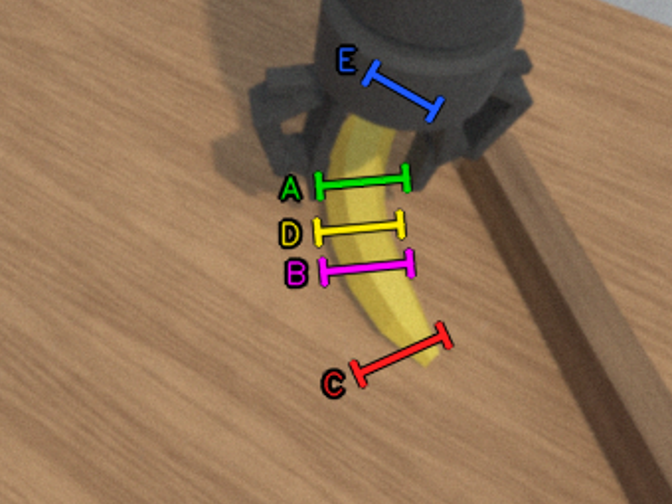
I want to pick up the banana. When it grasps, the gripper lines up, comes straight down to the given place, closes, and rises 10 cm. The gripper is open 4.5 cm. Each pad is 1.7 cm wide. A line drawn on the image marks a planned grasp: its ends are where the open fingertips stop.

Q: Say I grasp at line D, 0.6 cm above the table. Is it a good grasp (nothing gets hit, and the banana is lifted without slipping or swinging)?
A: Yes
